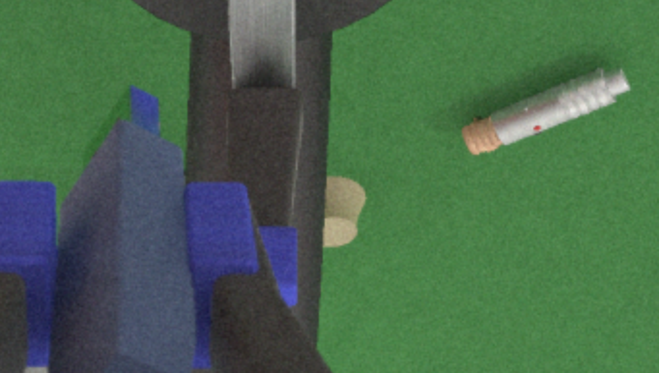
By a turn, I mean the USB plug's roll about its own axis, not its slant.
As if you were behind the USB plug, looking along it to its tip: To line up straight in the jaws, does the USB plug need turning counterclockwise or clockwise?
counterclockwise
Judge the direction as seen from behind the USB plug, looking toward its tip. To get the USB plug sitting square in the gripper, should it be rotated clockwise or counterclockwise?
counterclockwise
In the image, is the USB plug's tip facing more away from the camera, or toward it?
away
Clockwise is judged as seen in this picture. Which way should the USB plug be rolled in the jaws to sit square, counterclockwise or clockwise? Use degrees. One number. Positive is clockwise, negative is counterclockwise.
-30
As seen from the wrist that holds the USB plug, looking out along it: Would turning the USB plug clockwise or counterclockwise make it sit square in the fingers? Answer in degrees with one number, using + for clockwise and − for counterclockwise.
-30
